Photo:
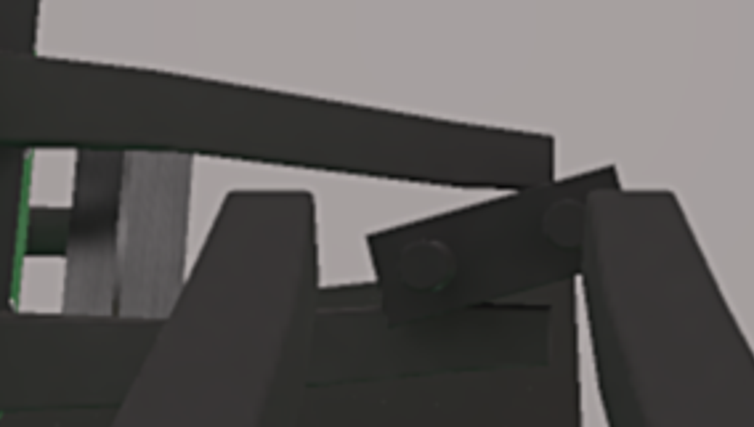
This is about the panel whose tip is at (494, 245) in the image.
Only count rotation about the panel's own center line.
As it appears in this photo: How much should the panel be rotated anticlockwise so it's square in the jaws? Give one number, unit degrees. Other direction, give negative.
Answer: -17
